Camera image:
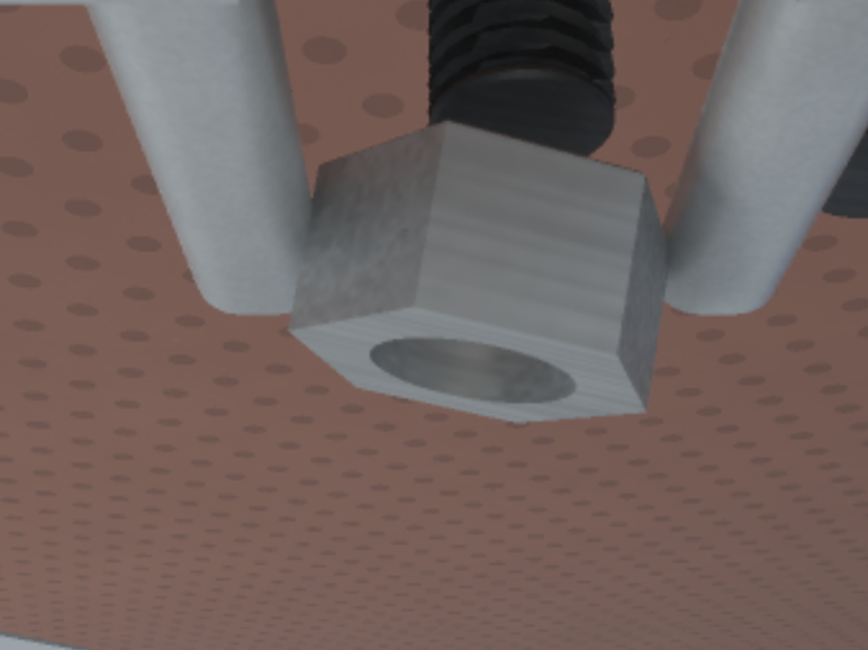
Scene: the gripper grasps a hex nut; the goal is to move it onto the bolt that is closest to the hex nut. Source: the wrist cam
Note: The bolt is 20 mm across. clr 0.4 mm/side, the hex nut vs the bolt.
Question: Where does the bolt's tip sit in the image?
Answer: (521, 130)
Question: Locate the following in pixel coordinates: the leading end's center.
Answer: (500, 208)
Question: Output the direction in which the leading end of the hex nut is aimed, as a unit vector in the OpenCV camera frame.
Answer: [0.17, -0.98, 0.09]
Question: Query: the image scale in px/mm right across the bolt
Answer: 9.7
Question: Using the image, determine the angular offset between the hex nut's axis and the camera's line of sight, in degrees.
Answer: 68°
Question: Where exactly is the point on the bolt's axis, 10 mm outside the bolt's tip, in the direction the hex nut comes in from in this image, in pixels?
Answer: (523, 219)
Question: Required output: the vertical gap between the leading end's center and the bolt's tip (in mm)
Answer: 10 mm
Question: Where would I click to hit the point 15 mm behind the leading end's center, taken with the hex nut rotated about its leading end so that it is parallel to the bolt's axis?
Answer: (502, 349)
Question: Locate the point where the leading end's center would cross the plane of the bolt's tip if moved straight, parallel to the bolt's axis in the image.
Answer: (499, 117)
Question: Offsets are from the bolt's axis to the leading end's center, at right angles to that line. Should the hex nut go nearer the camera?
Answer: No
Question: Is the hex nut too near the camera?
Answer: Yes
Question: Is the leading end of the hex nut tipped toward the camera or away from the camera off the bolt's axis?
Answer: toward
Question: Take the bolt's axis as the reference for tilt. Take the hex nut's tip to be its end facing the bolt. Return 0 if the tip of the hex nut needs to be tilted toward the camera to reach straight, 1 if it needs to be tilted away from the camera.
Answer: 1
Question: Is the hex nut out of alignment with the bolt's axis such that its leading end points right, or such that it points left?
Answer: right
